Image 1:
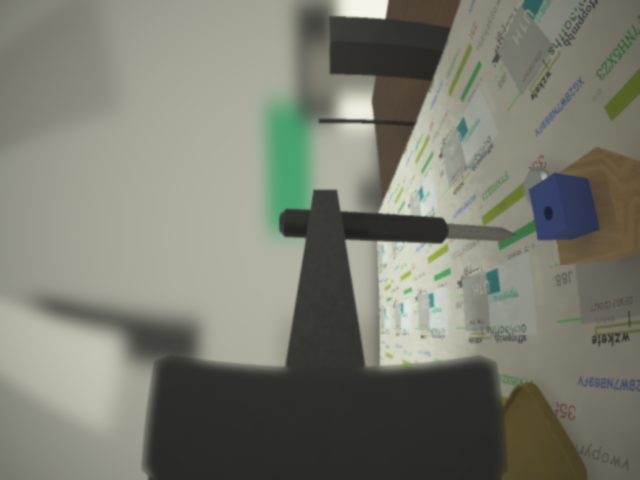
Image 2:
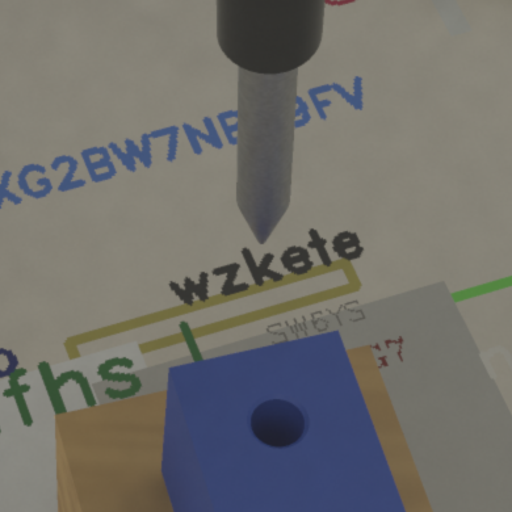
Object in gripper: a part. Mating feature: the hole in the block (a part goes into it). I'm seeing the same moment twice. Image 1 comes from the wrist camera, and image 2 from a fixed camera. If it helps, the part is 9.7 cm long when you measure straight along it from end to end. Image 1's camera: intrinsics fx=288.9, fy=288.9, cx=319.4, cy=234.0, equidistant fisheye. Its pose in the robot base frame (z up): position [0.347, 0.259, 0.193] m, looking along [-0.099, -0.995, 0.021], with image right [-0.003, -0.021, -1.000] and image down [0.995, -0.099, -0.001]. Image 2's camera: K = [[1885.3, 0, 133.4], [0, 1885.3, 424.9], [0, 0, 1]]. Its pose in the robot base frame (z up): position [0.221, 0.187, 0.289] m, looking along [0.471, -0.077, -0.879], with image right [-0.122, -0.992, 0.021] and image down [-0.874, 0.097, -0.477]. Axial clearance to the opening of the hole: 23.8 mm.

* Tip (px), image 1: (515, 235)
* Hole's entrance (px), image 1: (547, 213)
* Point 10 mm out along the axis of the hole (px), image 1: (533, 212)
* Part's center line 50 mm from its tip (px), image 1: (411, 229)
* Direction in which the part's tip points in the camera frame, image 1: [1.00, 0.05, 0.04]
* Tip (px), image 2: (261, 240)
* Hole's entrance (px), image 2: (278, 420)
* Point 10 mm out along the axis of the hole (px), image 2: (285, 379)
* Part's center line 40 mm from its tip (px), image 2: (269, 17)
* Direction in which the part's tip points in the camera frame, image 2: [0.04, 0.44, 0.90]
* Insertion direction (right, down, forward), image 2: [-0.02, 0.48, 0.88]
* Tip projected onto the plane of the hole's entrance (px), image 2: (246, 348)
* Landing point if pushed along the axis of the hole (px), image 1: (552, 235)

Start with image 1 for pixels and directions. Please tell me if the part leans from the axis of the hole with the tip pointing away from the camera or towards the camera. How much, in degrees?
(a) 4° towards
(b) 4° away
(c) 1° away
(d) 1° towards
b

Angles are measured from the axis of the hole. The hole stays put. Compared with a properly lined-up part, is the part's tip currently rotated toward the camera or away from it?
The tip is rotated 4° away from the camera.

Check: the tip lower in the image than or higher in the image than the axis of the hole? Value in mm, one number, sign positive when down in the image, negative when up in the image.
10.0

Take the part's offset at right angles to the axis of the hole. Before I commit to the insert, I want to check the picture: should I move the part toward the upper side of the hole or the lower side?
Move it toward the upper side in the picture.

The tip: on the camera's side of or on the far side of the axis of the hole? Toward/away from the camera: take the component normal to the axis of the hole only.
Camera's side

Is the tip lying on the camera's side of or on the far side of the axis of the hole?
Camera's side

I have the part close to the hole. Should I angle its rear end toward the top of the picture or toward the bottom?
Bottom

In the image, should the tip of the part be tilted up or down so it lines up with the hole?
up
